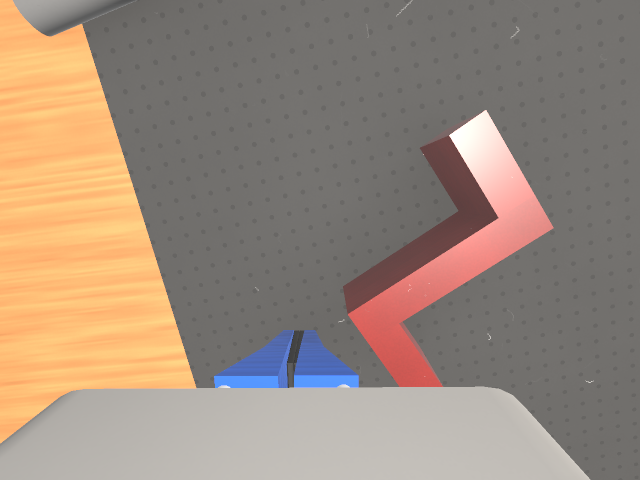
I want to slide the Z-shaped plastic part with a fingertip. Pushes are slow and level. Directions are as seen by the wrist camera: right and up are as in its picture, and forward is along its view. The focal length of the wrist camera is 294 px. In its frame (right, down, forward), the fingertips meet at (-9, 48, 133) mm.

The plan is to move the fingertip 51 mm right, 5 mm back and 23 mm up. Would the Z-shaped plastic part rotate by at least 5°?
Yes
